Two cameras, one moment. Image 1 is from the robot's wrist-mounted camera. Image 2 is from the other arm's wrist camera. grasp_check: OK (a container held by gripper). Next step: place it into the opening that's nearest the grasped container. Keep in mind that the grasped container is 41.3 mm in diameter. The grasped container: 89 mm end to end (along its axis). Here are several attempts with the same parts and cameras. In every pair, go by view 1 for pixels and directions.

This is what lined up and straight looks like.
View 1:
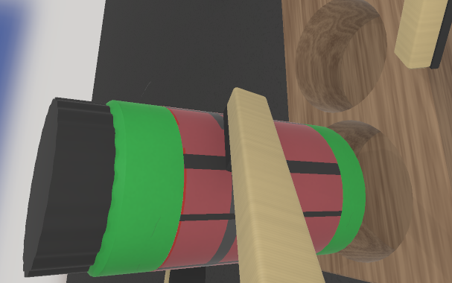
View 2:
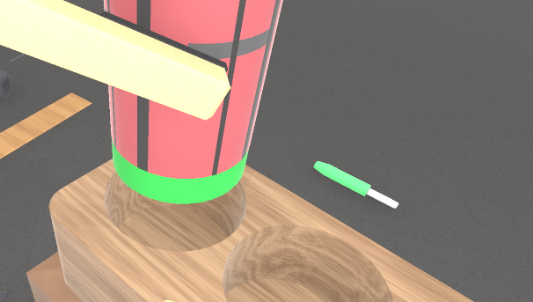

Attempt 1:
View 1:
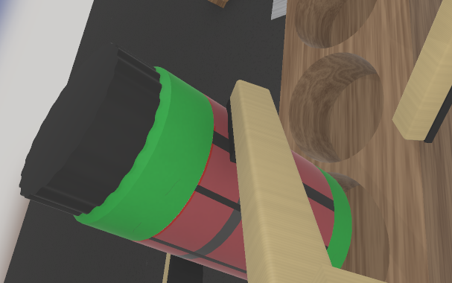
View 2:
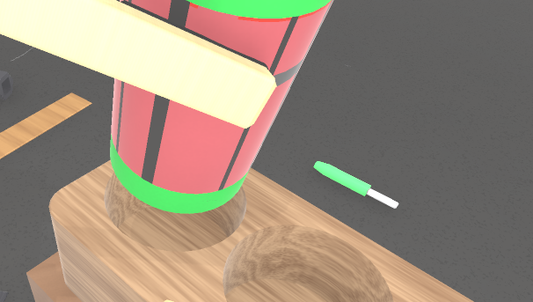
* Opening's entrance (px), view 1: [328, 238]
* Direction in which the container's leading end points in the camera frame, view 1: [0.72, 0.52, 0.47]

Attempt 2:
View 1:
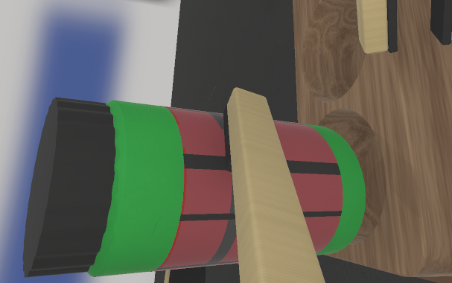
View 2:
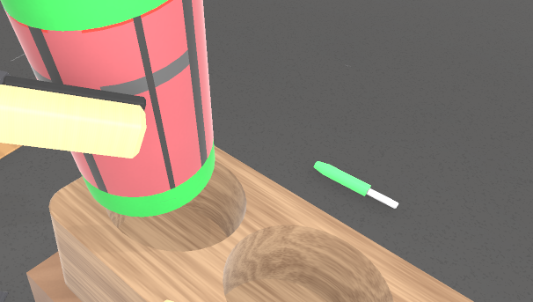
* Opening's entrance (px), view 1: [340, 172]
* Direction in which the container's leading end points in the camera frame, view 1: [0.87, 0.18, 0.47]

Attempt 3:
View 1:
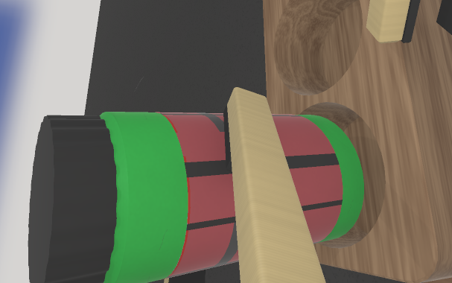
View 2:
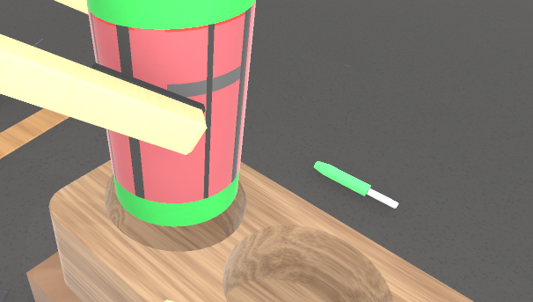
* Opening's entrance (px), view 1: [324, 170]
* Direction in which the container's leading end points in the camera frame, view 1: [0.85, 0.09, 0.51]

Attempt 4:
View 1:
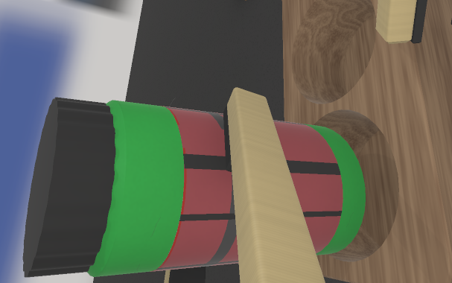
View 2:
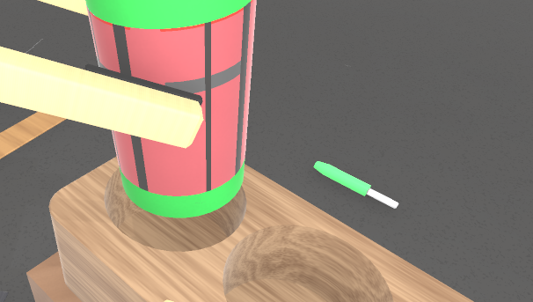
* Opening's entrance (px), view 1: [338, 180]
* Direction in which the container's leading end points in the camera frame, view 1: [0.87, 0.18, 0.47]
